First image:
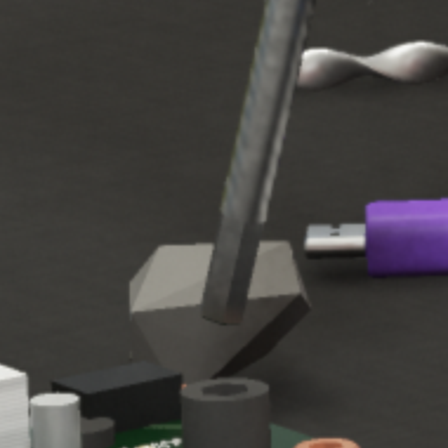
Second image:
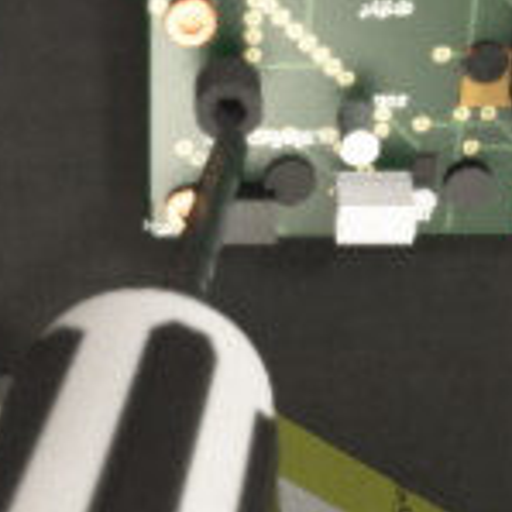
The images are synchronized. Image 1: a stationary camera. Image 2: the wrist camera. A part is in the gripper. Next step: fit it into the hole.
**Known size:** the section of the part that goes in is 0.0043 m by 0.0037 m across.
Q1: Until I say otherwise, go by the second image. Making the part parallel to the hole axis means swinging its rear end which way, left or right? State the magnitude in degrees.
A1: right, 6.4 degrees

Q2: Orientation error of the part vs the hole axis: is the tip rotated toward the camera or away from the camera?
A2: away

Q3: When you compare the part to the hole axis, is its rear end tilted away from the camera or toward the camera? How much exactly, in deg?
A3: toward, 14.9 degrees
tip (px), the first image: [220, 317]
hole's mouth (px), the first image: [224, 389]
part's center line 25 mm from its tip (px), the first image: [278, 53]
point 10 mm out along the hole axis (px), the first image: [220, 280]
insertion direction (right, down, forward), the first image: [0.05, 0.93, 0.35]
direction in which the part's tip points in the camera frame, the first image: [-0.19, 0.86, 0.48]
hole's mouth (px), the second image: [229, 113]
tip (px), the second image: [230, 144]
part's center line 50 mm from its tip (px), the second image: [176, 313]
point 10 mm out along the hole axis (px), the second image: [231, 159]
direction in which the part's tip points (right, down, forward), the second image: [0.13, -0.44, 0.89]
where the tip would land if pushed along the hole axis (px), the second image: [229, 114]
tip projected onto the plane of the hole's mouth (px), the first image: [223, 389]

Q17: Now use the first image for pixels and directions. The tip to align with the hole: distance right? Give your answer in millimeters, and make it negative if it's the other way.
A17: 0
